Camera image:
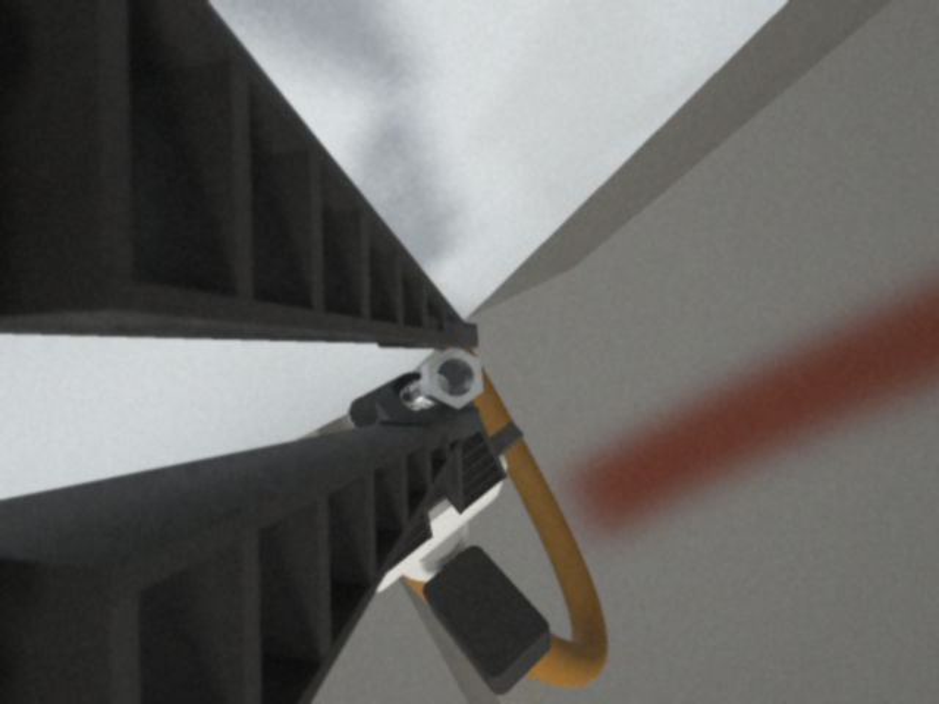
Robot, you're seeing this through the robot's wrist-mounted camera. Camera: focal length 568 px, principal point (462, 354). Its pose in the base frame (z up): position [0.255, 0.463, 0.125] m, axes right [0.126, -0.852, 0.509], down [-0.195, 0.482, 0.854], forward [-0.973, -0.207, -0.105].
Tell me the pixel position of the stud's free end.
(435, 388)
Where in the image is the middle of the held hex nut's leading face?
(447, 380)
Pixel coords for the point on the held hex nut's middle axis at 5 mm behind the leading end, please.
(453, 377)
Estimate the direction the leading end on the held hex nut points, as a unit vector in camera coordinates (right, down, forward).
[-0.30, 0.15, 0.94]
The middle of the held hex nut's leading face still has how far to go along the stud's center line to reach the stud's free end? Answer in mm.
7.0 mm
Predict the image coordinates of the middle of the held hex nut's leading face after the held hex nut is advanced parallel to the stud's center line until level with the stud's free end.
(439, 383)
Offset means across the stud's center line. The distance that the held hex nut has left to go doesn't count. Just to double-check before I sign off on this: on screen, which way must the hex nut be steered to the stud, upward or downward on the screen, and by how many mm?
Downward, 1.0 mm
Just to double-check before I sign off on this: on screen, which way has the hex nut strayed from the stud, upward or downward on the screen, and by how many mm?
Upward, 1.0 mm
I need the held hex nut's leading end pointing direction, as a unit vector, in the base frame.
[-0.98, 0.13, -0.12]
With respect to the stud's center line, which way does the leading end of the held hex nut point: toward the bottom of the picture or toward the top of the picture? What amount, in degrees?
0 degrees
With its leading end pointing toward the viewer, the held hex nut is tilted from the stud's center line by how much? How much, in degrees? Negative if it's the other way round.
-1
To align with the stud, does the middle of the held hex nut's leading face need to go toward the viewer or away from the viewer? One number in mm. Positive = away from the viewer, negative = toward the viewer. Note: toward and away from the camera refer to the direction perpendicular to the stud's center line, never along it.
-1.5
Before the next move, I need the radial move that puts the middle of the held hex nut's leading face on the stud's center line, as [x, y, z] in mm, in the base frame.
[0.2, 1.6, 0.7]
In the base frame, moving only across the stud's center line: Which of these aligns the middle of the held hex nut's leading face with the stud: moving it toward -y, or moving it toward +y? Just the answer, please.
+y
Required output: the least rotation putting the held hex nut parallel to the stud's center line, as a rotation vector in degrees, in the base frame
[0, -1, -1]
